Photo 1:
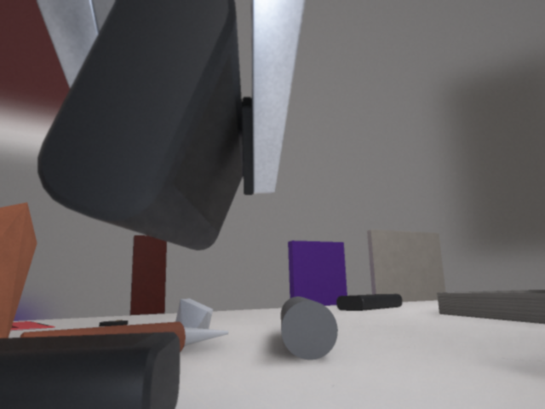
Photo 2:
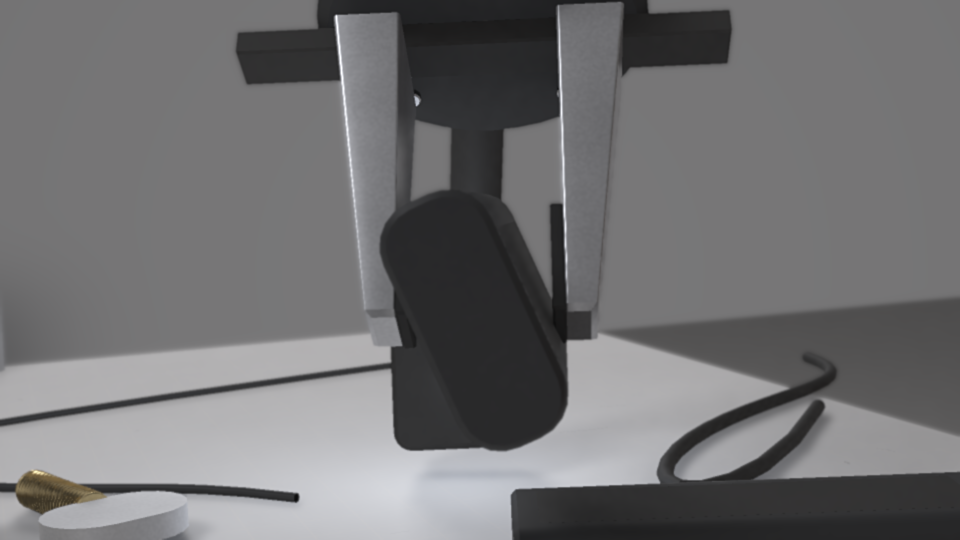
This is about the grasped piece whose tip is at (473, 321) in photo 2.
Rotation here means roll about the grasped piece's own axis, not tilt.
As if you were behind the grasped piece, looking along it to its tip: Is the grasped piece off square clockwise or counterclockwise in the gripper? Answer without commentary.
clockwise

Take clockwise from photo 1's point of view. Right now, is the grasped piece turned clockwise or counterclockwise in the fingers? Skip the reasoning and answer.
clockwise
